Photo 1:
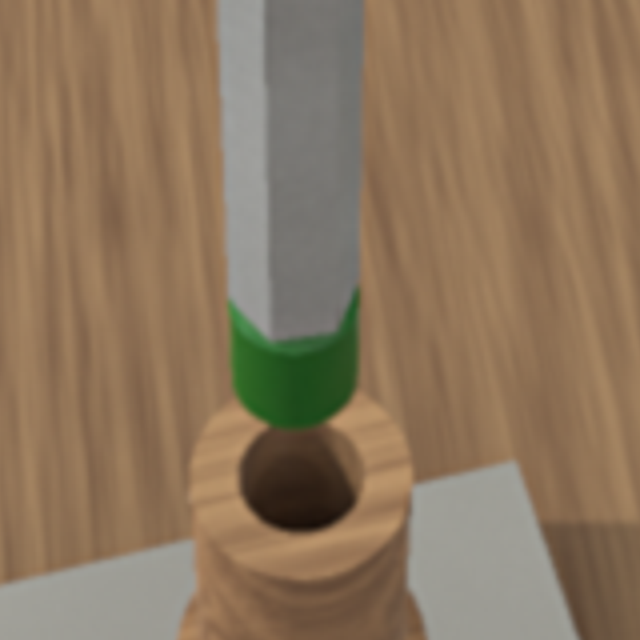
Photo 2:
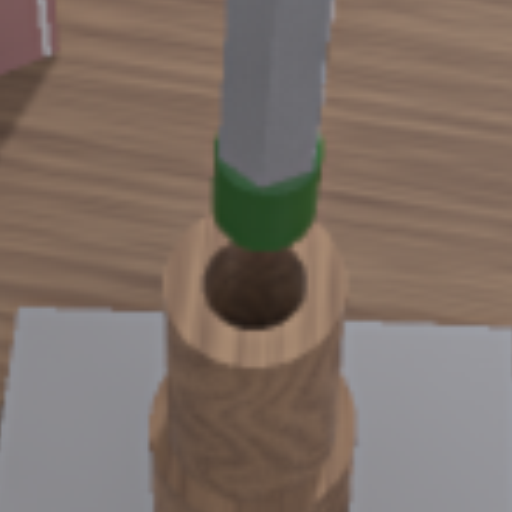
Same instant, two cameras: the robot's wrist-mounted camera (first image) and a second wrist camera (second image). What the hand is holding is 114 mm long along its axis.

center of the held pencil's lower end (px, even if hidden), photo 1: (295, 381)
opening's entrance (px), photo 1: (301, 475)
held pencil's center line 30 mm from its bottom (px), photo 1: (292, 120)
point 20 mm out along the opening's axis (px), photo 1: (300, 329)
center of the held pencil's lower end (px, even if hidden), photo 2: (263, 211)
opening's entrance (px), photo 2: (255, 282)
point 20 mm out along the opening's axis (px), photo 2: (256, 164)
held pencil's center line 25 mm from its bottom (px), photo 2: (277, 49)
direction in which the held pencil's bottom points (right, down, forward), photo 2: [-0.09, 0.69, 0.71]
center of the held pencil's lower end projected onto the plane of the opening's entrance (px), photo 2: (262, 280)
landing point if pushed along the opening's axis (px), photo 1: (295, 468)
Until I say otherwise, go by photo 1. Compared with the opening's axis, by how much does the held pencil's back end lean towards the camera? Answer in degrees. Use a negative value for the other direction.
-2
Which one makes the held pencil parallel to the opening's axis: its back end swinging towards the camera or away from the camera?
towards
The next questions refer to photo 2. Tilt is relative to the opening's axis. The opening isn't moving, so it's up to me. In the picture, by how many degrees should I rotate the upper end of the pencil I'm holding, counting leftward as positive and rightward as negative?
2°
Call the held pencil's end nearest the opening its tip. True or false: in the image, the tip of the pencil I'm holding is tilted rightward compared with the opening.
False
